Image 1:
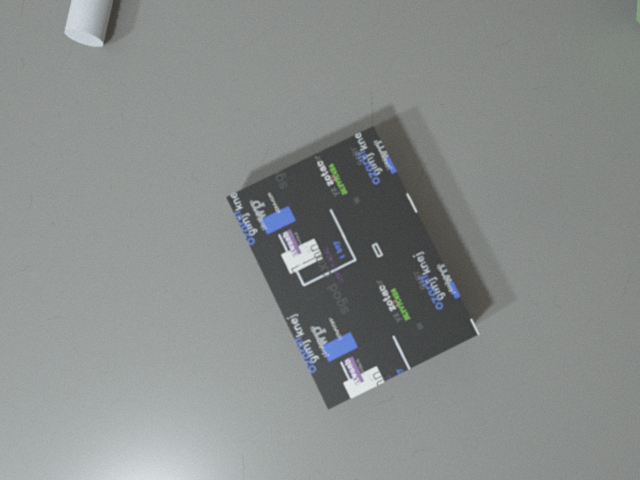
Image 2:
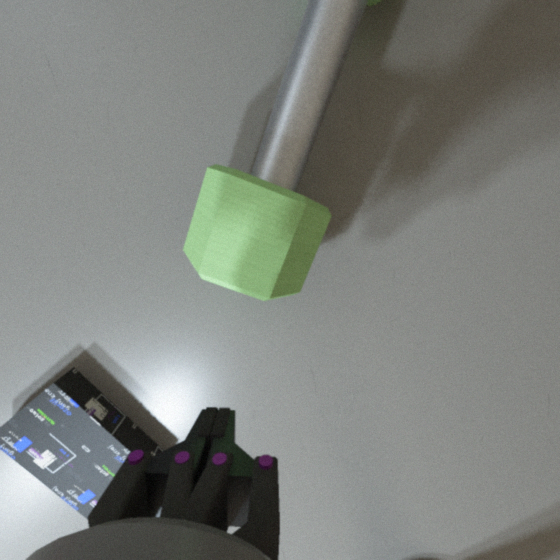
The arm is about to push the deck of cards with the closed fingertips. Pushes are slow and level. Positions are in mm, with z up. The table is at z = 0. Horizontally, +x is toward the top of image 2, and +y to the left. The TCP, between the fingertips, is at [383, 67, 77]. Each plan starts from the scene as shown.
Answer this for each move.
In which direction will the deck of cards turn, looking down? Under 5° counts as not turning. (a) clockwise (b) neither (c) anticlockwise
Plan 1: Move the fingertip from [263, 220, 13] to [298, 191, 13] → b
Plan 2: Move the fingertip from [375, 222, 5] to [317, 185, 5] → b
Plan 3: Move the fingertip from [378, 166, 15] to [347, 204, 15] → c
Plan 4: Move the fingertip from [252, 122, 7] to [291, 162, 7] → b
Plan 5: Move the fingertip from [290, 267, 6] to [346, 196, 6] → a
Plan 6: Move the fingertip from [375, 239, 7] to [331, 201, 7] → b
